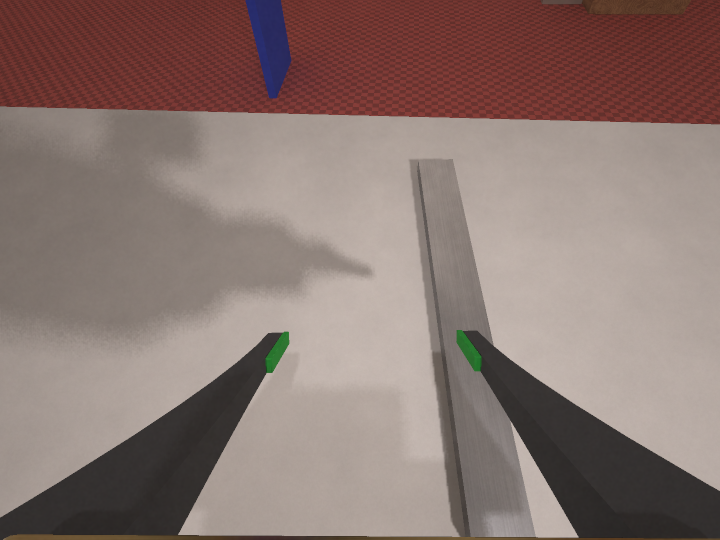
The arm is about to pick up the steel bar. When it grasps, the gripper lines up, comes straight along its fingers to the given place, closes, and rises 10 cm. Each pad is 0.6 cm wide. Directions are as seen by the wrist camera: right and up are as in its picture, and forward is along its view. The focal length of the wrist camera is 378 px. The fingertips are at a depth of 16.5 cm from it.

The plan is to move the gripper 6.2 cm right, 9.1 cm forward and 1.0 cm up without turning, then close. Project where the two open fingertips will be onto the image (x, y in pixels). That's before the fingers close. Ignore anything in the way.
(404, 299) and (513, 298)

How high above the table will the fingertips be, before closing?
0.8 cm

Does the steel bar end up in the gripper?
Yes
